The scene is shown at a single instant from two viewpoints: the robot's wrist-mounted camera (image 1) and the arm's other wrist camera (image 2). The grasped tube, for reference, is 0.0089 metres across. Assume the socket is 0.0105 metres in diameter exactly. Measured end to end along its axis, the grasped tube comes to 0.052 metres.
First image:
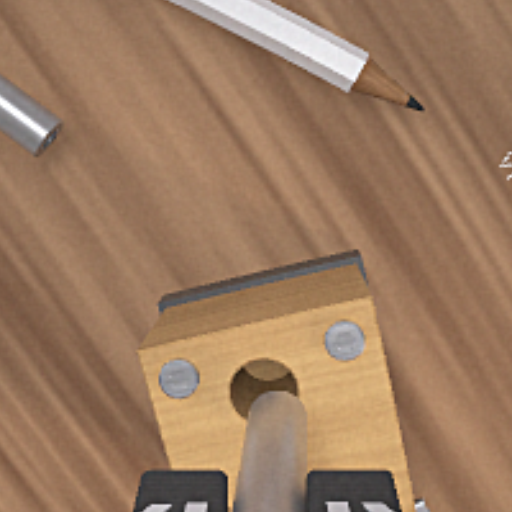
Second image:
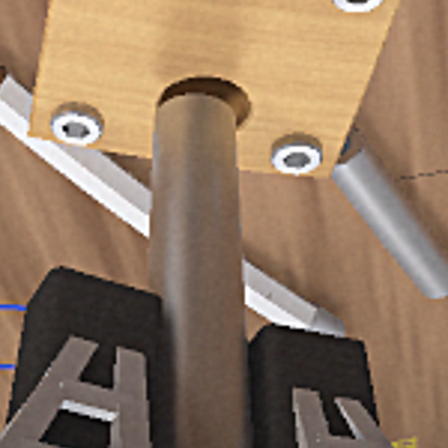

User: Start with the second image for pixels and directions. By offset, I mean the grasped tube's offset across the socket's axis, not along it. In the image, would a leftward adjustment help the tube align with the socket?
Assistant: No
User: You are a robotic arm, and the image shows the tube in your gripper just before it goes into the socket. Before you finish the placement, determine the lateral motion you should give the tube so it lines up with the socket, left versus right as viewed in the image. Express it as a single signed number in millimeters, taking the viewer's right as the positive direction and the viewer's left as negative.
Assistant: +1 mm
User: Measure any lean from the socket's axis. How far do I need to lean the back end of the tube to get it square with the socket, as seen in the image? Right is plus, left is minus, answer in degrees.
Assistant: -2°
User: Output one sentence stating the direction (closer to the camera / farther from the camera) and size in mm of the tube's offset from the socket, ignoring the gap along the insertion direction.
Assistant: The tube is 3 mm closer to the camera.
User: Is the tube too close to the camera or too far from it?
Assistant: Too close
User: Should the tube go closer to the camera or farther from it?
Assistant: Farther
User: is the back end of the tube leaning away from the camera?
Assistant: no
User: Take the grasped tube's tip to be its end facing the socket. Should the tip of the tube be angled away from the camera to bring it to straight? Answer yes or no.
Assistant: no
